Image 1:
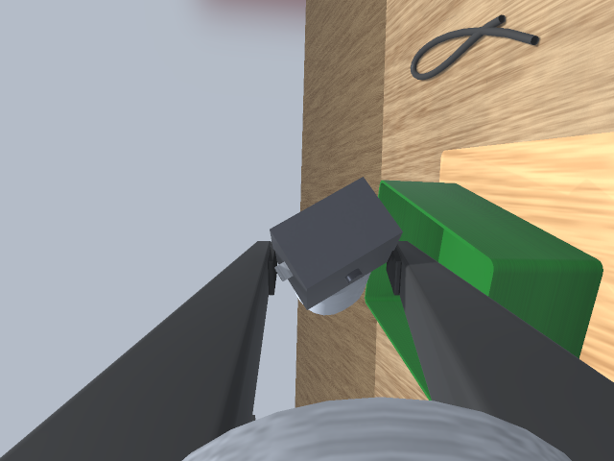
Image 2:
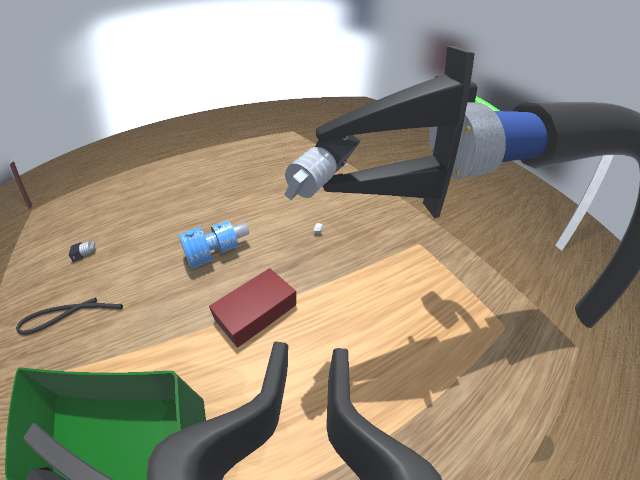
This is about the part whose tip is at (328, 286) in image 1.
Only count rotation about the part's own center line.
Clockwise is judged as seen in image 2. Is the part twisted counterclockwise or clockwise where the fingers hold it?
Clockwise
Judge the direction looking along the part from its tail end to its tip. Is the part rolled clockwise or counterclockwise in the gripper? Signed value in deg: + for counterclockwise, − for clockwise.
31
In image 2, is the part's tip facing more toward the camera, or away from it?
Toward
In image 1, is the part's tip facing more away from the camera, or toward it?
Away
